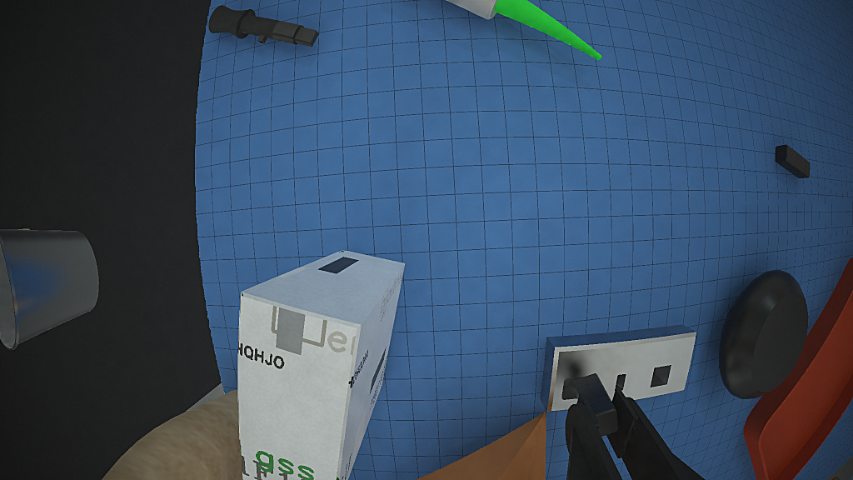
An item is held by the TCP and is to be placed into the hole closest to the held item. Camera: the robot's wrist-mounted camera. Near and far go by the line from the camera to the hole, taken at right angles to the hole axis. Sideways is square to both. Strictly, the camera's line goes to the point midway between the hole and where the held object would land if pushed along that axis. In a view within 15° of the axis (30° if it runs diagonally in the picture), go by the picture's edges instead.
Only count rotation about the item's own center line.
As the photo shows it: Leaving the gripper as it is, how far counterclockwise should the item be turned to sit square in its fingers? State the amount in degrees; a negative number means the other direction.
-19
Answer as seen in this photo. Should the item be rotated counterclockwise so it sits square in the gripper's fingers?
No
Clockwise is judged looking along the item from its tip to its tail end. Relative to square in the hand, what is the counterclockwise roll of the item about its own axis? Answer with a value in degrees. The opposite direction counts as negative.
-19
